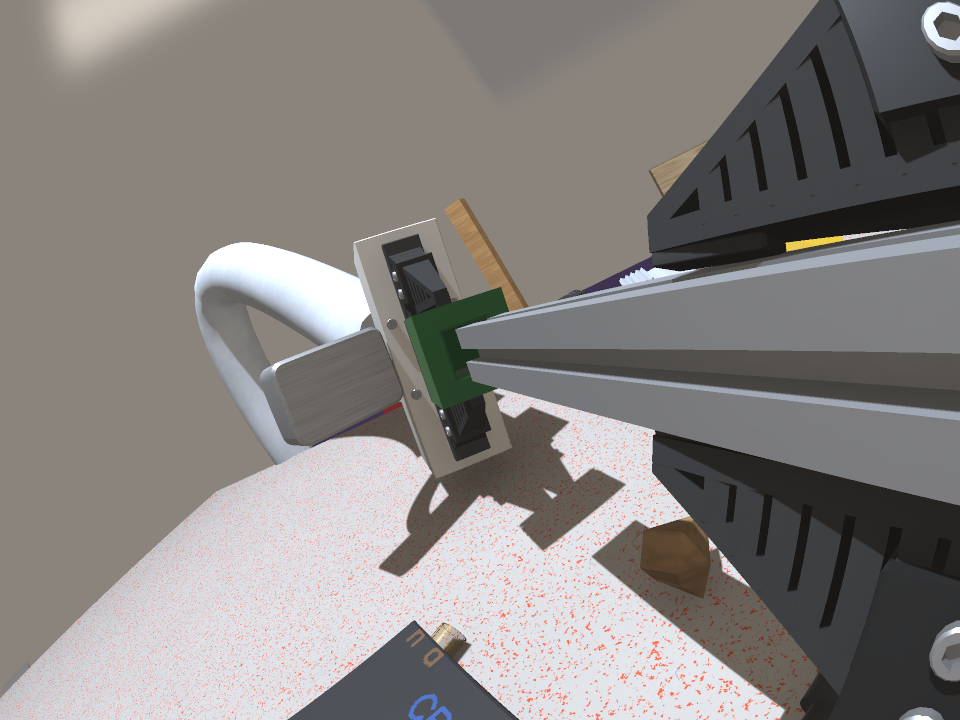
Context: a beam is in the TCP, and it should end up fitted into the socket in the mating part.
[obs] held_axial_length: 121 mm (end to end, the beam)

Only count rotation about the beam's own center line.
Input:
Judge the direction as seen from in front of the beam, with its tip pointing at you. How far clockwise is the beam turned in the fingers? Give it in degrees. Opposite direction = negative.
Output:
18
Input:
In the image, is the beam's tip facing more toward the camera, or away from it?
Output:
Away
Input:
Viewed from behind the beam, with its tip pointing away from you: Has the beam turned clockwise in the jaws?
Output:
No
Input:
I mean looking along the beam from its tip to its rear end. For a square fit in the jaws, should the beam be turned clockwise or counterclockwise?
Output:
Counterclockwise
